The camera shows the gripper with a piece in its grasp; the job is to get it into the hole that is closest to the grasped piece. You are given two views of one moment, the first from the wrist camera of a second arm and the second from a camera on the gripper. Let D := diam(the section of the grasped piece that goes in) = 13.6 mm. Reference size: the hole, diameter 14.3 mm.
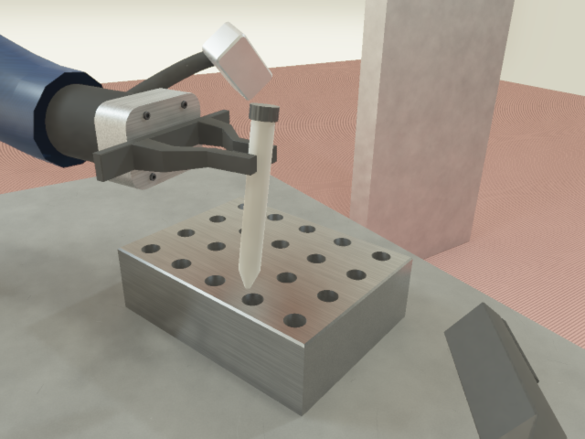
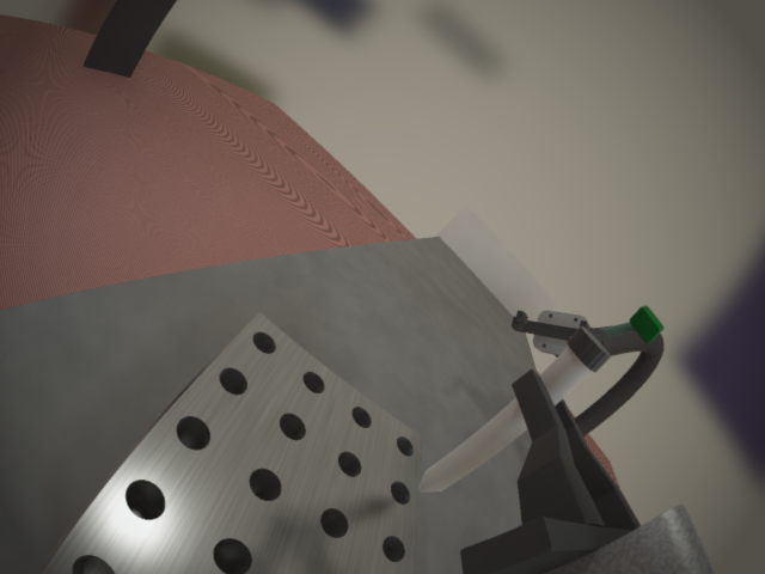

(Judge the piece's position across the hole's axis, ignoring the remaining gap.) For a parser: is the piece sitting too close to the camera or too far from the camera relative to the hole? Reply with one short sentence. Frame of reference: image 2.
It is too far from the camera.
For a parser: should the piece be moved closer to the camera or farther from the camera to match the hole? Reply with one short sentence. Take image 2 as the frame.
It should be moved closer to the camera.
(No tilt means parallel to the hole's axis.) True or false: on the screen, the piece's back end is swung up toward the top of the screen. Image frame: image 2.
True
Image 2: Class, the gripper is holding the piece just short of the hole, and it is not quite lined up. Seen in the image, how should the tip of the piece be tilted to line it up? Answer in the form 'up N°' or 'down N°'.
up 6°
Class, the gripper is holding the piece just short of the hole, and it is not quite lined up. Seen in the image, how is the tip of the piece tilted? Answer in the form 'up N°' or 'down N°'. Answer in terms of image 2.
down 6°
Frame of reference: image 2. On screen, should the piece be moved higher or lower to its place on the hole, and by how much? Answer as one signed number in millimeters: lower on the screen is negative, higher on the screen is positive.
+3.0 mm
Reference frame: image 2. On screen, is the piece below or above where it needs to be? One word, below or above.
below
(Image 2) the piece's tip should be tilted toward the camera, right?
yes
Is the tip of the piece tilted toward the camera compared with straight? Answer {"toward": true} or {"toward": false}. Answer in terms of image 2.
{"toward": false}
